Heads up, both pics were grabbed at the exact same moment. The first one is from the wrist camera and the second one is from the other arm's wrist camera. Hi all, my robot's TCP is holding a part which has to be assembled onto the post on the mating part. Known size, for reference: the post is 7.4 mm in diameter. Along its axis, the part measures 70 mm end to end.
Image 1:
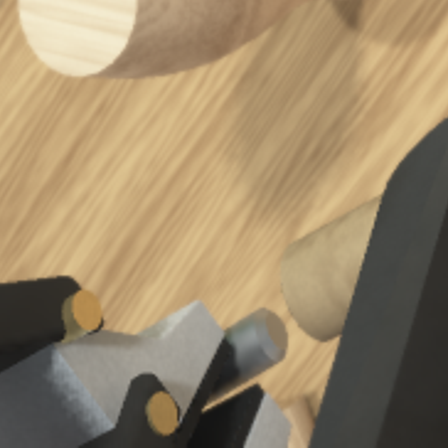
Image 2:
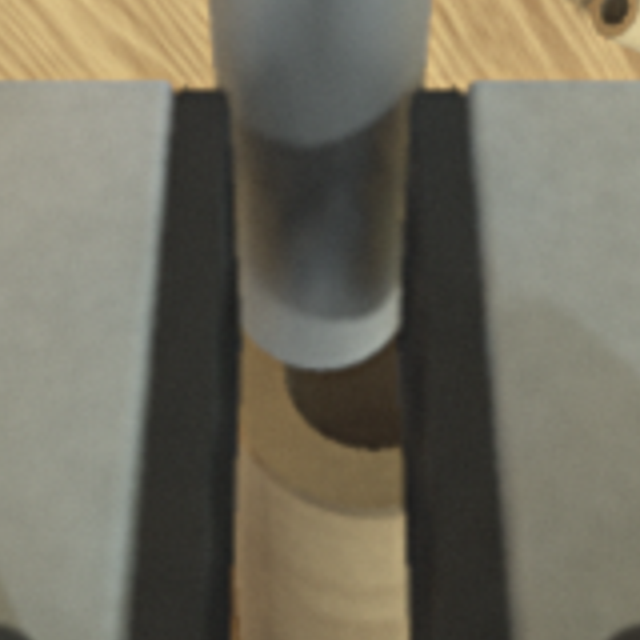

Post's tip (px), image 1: [277, 330]
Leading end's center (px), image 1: [310, 291]
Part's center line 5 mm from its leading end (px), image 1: [339, 275]
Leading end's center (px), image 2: [371, 363]
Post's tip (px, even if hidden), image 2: [320, 291]
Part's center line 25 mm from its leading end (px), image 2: [366, 622]
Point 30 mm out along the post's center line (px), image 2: [320, 544]
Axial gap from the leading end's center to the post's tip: 7.2 mm
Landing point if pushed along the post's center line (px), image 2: [375, 290]
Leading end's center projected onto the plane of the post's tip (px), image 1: [267, 316]
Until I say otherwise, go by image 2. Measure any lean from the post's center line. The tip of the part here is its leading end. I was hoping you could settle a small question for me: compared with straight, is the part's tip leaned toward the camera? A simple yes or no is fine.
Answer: No
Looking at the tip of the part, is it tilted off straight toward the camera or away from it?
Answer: Away
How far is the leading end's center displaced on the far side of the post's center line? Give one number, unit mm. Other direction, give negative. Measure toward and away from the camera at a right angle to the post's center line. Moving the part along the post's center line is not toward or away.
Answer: 0.1
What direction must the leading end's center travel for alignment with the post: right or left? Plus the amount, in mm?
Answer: Left, 2.3 mm
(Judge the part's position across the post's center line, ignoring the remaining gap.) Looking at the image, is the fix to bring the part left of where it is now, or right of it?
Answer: The fix is to bring it left.
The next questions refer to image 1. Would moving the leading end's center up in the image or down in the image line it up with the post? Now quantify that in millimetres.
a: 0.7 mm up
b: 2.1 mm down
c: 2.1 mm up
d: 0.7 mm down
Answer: b
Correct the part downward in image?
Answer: Yes
